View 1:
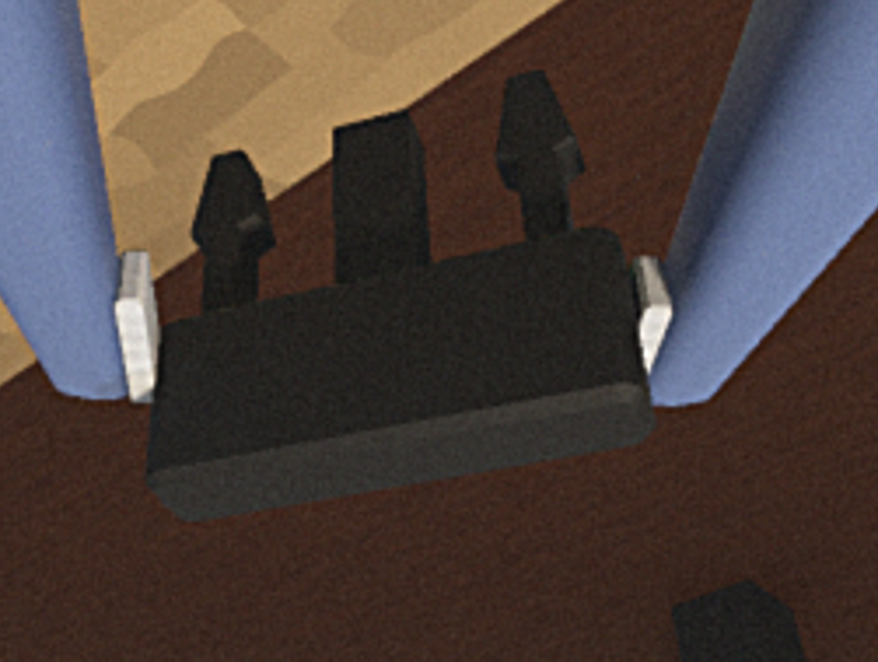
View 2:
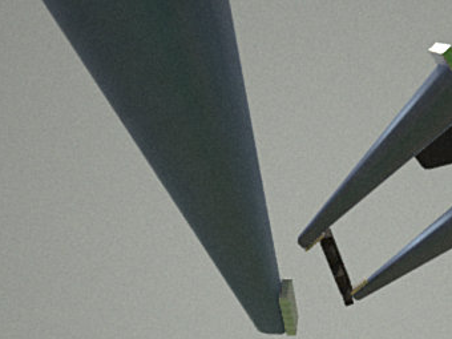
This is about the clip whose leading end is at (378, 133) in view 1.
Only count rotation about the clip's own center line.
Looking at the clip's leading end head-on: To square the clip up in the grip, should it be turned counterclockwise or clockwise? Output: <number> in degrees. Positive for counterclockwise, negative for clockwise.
21

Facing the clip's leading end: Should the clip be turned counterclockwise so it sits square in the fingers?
yes

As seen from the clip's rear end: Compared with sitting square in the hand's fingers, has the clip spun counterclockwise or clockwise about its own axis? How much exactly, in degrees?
counterclockwise, 21°
